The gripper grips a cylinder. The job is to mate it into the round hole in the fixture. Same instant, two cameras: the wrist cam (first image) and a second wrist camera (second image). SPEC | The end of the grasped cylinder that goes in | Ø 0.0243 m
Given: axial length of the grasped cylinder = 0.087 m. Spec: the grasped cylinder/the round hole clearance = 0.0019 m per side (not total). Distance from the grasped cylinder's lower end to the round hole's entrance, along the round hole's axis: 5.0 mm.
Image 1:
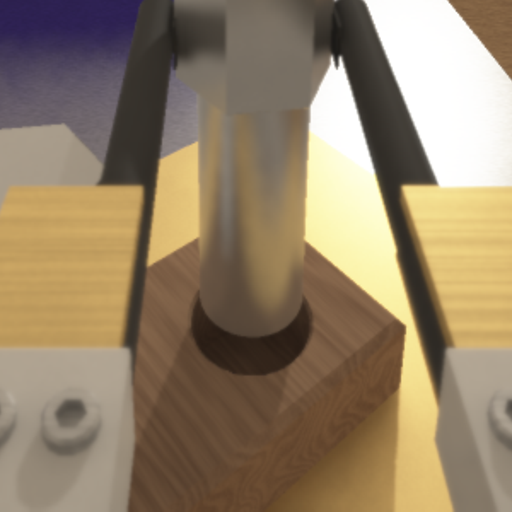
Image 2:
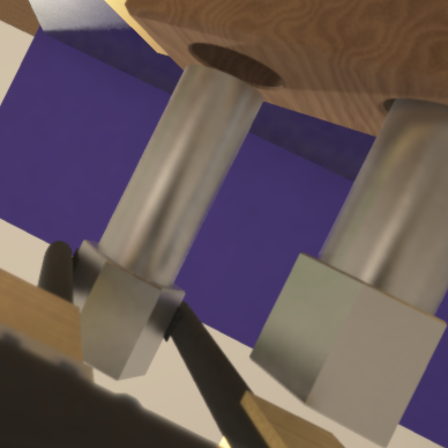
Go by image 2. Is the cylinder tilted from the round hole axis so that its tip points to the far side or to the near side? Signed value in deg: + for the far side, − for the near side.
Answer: 0.0

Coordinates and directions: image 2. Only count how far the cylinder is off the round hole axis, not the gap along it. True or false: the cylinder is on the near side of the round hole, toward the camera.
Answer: False

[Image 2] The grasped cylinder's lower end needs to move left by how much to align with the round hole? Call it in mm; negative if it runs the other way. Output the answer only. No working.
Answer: -1

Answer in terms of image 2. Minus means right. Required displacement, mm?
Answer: -1 mm

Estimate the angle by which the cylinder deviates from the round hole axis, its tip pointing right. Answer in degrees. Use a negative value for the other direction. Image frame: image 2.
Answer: 0.0
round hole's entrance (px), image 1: [250, 317]
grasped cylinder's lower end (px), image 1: [250, 291]
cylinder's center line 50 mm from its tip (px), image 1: [253, 111]
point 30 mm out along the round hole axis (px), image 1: [252, 214]
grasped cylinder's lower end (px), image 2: [223, 83]
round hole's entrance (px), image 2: [235, 67]
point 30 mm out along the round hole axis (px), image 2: [189, 160]
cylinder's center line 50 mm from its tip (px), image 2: [148, 235]
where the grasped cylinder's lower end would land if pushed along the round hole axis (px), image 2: [231, 68]
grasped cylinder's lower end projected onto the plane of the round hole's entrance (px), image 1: [250, 308]

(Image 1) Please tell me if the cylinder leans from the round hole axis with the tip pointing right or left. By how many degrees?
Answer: 0.0°
